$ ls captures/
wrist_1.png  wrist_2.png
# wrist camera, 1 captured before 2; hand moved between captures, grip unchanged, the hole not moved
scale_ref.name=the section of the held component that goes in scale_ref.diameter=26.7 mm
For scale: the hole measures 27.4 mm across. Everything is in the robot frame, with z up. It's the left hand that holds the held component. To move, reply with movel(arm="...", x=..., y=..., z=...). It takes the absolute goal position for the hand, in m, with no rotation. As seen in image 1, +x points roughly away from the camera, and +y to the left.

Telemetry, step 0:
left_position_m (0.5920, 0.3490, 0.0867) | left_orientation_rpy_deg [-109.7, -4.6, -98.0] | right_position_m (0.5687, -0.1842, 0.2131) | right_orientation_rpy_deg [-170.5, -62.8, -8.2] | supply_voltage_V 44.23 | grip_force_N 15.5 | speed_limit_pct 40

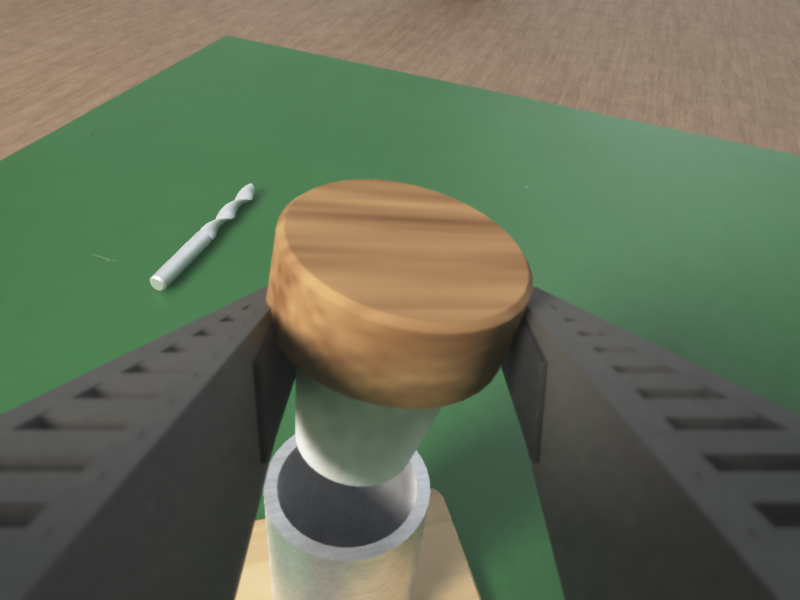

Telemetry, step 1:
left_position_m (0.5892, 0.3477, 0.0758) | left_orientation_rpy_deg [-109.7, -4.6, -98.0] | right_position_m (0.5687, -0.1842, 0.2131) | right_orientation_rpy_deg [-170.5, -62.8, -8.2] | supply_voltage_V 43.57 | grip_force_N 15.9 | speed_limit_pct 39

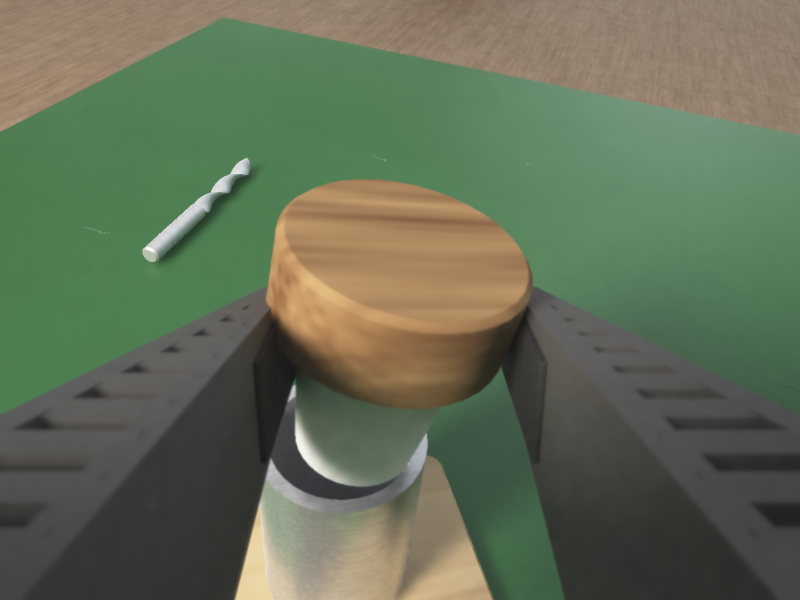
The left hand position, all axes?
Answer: (0.5892, 0.3477, 0.0758)
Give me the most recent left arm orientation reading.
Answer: [-109.7, -4.6, -98.0]
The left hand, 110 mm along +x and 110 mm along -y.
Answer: movel(arm="left", x=0.6992, y=0.2377, z=0.0758)
